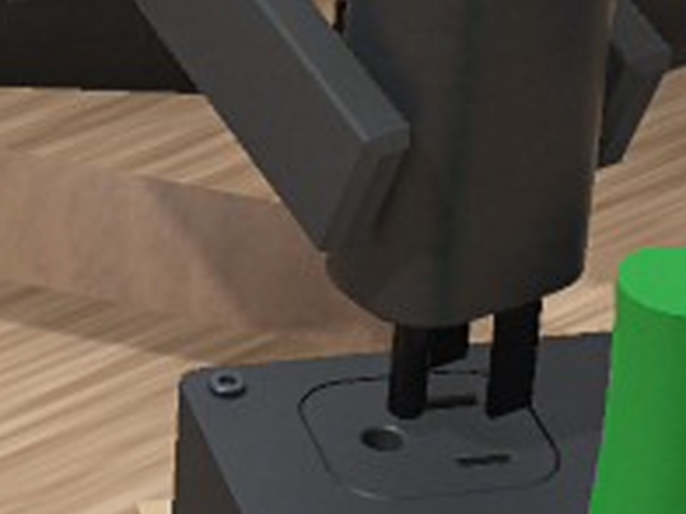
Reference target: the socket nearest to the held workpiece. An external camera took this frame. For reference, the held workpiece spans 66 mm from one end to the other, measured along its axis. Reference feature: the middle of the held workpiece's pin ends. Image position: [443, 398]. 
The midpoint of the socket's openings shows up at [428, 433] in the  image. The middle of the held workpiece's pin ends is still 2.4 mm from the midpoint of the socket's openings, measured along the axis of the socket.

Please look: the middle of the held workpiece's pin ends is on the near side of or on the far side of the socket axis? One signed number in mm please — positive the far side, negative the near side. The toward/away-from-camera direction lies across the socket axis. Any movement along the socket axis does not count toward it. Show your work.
Leading end at [443, 398], socket at [428, 433]
Gap along the axis ≈ 2.4 mm
Pushed straight in, it lands at [441, 415]
Its miss has a component of 19.6 px to the far side
Scale that way ≈ 4.39 px/mm
Offset = 19.6 / 4.39 = 4.5 mm
So: 4.5

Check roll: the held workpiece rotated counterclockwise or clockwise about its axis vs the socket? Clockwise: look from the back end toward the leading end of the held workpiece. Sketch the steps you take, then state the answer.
Across its leading end, its midline runs from [390, 416] to [494, 381]
Matched to the socket, that would run from [379, 404] to [505, 393]
So it's rolled about 20° counterclockwise
So: counterclockwise

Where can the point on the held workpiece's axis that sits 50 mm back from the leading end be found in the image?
[476, 44]

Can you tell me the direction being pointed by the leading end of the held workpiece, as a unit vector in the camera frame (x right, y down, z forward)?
[-0.02, 0.90, 0.45]
